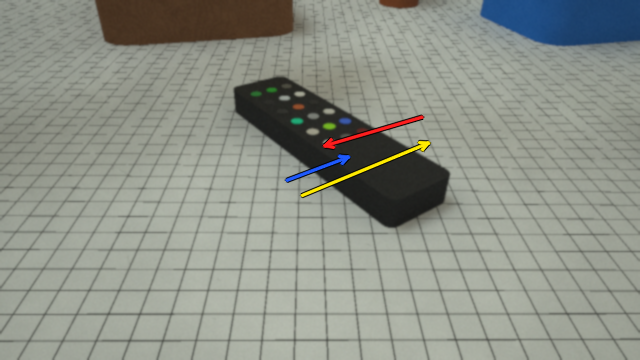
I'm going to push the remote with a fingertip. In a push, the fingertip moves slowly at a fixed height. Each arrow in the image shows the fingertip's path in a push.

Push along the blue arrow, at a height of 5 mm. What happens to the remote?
It slides, and turns counterclockwise by about 20° (seen from above).
